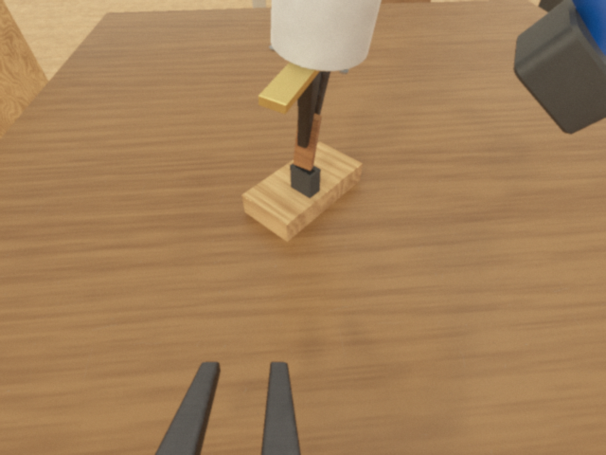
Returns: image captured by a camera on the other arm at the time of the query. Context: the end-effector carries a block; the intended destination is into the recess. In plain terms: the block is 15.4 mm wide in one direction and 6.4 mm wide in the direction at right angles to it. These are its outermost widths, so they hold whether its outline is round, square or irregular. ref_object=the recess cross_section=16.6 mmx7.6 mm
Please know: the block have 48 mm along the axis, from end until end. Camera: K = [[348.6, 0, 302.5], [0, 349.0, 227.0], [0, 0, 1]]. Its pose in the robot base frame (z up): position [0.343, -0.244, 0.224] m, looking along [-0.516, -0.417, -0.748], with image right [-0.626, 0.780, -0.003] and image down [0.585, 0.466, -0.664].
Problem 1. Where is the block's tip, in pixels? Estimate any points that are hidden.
[303, 164]

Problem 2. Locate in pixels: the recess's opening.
[305, 167]

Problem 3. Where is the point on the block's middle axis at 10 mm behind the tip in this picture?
[304, 155]

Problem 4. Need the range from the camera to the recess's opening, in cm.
28.8 cm

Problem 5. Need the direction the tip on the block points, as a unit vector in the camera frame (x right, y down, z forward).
[-0.10, 0.59, 0.80]

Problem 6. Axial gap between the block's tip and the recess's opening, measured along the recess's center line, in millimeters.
3 mm

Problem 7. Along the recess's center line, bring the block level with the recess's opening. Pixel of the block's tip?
[303, 168]

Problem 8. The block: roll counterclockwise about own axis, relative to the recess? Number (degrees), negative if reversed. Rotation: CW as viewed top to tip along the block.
18.6

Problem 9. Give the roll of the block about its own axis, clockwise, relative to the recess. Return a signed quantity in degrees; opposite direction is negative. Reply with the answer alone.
-18.6

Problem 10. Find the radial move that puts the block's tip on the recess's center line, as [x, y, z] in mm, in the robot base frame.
[-1.7, 0.6, 0.0]

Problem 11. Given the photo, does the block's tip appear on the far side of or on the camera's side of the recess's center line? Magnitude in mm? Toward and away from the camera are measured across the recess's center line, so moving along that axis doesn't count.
1 mm to the camera's side

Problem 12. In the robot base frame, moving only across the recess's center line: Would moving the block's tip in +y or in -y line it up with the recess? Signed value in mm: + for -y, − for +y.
-1

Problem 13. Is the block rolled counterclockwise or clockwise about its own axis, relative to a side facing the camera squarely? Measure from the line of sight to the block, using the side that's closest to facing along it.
Clockwise

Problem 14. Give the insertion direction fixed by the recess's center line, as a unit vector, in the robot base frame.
[0.00, 0.00, -1.00]

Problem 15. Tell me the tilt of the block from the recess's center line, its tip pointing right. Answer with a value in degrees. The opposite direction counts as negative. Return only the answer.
-5.8

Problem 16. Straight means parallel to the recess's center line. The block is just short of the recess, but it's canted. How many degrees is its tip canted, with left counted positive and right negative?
+5.8°

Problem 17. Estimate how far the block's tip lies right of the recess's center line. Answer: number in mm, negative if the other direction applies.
-2

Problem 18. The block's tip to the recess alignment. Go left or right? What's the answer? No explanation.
Right

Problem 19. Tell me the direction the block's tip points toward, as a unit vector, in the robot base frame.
[-0.01, -0.14, -0.99]
